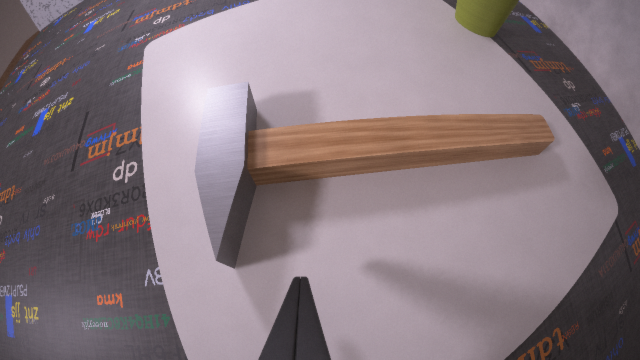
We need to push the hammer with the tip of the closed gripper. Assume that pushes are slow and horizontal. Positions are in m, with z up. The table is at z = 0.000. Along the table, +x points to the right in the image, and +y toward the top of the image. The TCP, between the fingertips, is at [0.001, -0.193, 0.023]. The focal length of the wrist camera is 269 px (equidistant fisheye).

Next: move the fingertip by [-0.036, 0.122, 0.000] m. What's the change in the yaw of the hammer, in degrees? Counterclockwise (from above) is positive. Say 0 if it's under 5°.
0

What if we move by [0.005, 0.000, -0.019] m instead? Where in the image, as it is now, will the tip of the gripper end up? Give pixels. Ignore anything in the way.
[312, 282]

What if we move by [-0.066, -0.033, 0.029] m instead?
[131, 337]

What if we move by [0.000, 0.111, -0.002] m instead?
[306, 94]

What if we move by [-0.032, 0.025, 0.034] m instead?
[211, 200]
